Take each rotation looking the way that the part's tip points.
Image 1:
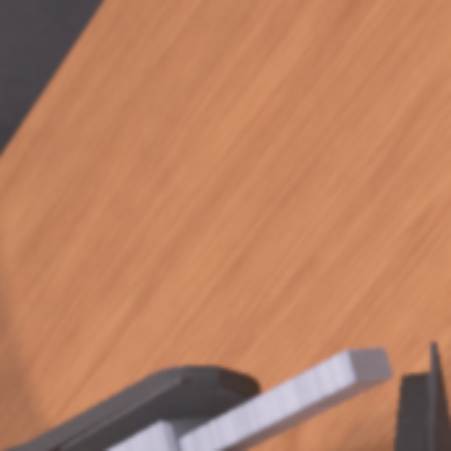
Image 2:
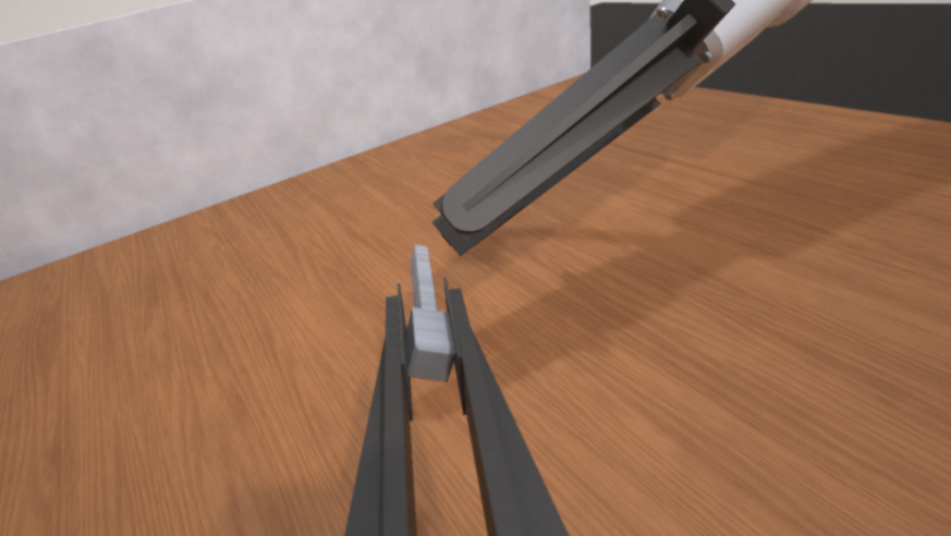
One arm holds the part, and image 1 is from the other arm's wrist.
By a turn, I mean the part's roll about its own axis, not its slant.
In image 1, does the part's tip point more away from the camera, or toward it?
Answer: Toward
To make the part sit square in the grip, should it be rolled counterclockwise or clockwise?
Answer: Counterclockwise
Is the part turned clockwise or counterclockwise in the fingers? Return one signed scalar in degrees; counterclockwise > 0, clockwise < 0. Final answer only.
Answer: -18
